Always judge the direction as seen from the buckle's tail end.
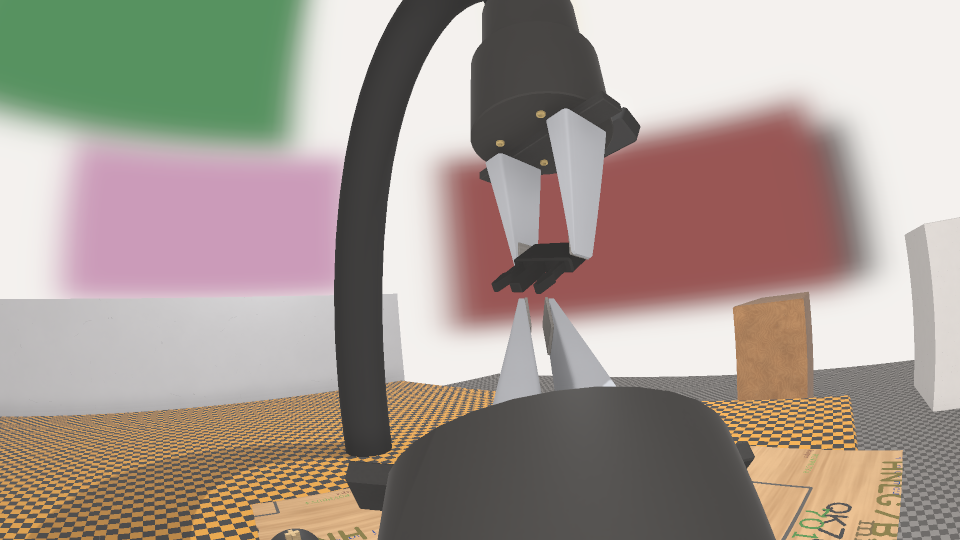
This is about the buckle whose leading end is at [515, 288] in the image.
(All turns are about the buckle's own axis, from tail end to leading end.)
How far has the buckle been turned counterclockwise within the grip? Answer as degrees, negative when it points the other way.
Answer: 16

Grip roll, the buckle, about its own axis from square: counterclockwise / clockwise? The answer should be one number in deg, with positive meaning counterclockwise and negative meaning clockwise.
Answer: 16
